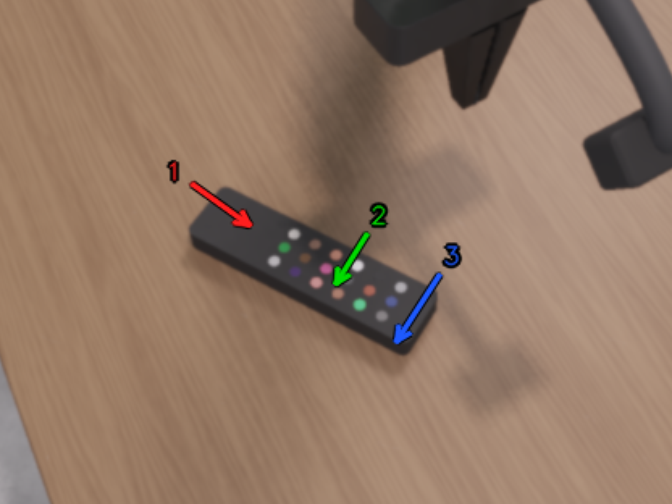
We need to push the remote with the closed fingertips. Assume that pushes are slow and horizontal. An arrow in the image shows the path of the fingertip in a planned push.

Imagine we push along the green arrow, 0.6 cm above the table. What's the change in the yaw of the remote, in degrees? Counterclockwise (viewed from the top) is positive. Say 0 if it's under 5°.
-21
